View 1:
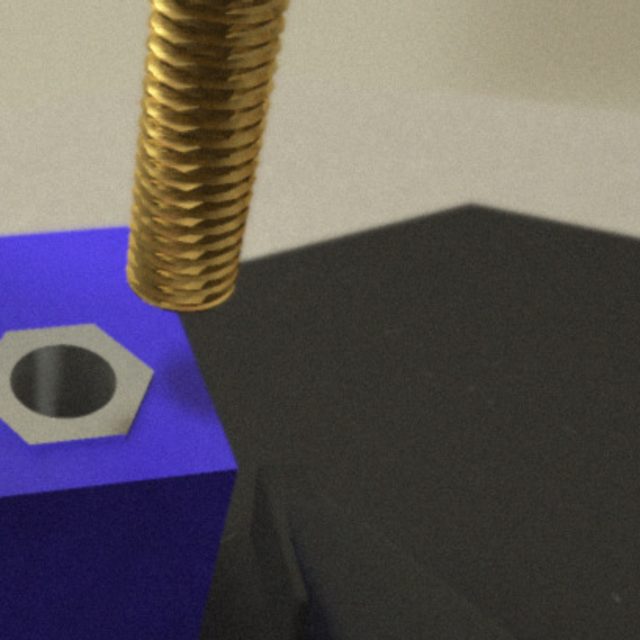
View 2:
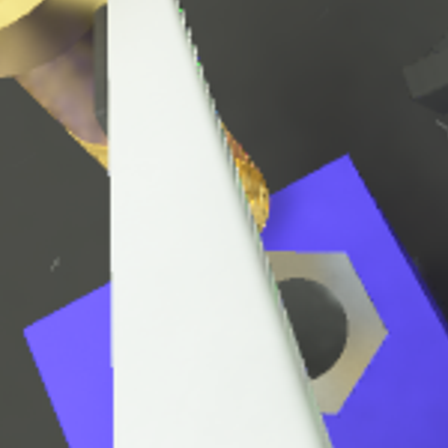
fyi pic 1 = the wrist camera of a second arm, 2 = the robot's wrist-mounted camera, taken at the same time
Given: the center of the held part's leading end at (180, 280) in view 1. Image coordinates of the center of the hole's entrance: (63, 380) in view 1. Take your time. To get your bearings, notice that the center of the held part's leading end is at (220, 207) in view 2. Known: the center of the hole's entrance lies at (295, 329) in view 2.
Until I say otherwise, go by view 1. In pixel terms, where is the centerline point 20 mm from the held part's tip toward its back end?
(197, 156)
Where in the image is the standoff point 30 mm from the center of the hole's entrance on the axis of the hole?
(70, 214)
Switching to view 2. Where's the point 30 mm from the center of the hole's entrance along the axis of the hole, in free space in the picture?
(246, 278)
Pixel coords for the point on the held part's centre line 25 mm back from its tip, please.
(172, 153)
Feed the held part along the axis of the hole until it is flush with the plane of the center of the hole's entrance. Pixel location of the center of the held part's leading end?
(249, 239)
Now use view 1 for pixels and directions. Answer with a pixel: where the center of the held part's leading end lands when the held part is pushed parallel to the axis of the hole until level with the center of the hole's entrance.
(167, 369)
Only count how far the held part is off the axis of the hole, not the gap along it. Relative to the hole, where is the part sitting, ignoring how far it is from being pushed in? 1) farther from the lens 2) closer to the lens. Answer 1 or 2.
1
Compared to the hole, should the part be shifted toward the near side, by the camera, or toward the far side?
Toward the near side, 5 mm.
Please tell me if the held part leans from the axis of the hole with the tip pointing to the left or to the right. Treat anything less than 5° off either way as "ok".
ok
